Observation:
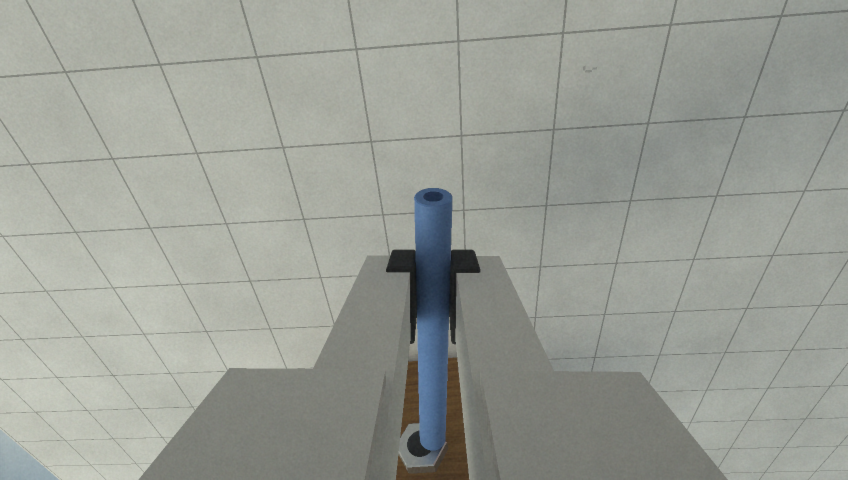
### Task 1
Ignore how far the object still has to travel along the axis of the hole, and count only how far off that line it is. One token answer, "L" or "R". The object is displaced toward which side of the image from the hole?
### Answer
R
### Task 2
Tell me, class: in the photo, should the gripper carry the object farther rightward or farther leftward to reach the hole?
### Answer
It should carry it farther leftward.
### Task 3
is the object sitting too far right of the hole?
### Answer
yes
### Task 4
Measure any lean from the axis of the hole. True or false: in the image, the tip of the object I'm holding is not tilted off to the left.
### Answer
False
